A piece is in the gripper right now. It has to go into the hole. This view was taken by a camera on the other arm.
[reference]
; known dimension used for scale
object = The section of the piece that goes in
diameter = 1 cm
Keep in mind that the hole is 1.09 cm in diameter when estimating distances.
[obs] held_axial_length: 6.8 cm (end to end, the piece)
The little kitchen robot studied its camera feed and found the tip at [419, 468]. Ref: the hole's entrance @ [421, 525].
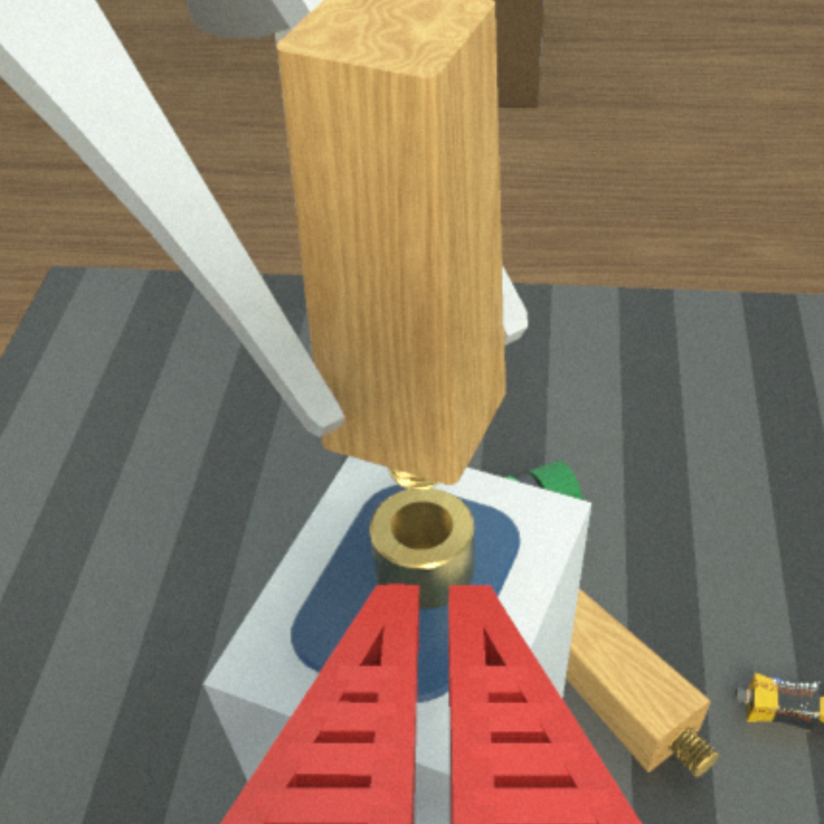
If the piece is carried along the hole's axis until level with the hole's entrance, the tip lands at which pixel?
[423, 524]
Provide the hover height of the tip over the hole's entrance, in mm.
14.1 mm
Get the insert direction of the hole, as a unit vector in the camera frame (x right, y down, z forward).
[0.02, 0.60, 0.80]
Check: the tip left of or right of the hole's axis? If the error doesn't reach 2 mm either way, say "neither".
neither
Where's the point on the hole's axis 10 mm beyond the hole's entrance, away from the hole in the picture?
[419, 486]
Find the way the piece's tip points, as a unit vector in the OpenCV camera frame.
[0.02, 0.59, 0.81]
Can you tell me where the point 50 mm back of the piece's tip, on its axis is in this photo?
[399, 183]
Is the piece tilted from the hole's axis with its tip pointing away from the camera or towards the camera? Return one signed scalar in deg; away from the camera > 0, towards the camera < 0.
+1
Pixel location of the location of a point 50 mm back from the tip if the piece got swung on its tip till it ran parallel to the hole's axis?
[399, 179]
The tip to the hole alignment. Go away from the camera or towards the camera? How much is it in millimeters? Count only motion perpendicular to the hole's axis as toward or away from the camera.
Towards, 0.2 mm
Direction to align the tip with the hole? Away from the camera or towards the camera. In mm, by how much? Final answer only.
Towards, 0.2 mm
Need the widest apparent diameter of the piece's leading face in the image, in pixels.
60 px
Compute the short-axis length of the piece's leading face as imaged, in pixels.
44 px
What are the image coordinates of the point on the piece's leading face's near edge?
[421, 491]
